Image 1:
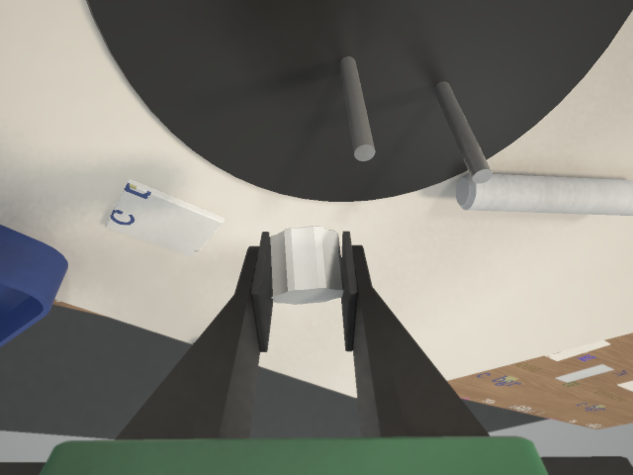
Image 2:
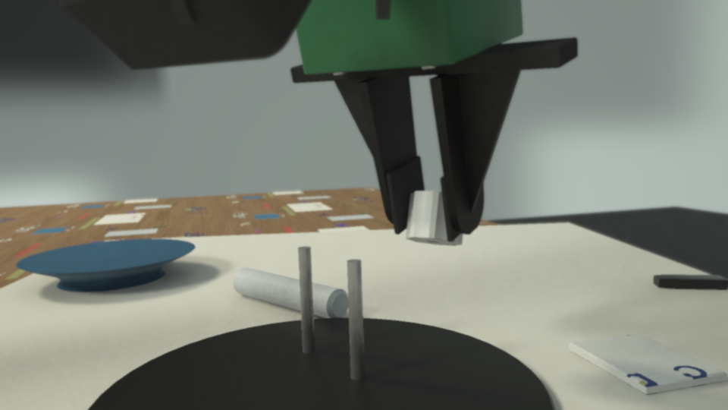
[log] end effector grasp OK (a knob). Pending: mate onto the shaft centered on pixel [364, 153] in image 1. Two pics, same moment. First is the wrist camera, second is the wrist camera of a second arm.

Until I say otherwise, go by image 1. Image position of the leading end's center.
(304, 239)
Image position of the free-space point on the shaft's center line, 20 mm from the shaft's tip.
(376, 215)
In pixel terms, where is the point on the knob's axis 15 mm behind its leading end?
(307, 289)
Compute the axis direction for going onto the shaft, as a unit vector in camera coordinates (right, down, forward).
[-0.04, -0.78, 0.62]
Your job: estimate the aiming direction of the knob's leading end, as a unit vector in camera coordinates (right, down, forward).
[-0.08, -0.93, 0.35]
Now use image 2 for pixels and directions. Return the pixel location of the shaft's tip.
(354, 260)
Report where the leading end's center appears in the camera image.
(433, 241)
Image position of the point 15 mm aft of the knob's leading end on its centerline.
(437, 202)
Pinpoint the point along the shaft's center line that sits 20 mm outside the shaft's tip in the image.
(352, 203)
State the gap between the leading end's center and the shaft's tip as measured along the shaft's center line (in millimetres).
3 mm
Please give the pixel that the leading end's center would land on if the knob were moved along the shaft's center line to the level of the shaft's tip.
(433, 250)
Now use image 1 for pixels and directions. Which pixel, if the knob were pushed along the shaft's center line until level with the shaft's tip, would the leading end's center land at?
(303, 230)
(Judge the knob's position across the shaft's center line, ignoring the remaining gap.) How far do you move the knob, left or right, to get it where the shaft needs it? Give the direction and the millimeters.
18 mm right
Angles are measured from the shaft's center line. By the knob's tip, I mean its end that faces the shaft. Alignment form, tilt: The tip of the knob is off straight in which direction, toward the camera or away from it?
The tip is off straight by 18° toward the camera.
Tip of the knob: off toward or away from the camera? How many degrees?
Toward, 18°
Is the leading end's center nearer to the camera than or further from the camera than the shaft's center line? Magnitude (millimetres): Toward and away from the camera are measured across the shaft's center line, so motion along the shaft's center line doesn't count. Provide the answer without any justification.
Further, 27 mm
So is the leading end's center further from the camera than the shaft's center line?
Yes
